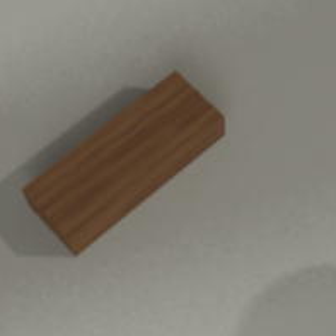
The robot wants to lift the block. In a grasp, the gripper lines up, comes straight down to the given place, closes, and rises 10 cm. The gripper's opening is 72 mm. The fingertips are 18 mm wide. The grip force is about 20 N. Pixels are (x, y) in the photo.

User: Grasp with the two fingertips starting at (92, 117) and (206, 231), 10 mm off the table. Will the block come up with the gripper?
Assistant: Yes
